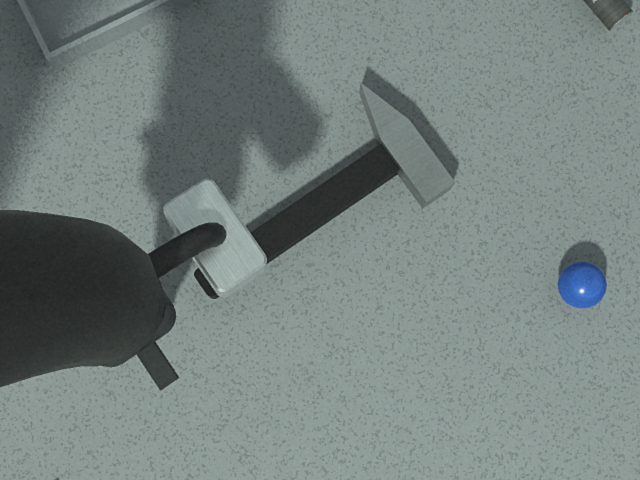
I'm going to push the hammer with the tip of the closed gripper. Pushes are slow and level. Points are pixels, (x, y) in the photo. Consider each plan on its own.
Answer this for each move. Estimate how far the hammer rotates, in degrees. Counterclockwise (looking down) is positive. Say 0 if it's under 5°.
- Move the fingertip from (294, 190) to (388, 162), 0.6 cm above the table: 27
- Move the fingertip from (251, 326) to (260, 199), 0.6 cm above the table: -25
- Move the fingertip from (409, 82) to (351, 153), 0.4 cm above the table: 44
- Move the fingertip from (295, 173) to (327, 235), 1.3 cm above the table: 27
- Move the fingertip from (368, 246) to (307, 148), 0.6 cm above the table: -48
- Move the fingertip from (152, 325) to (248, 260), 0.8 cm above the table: 0
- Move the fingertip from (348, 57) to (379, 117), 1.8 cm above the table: 0
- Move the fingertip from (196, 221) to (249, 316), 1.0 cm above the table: 20
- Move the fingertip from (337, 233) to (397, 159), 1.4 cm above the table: -16
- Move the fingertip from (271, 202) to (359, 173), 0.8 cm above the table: 20
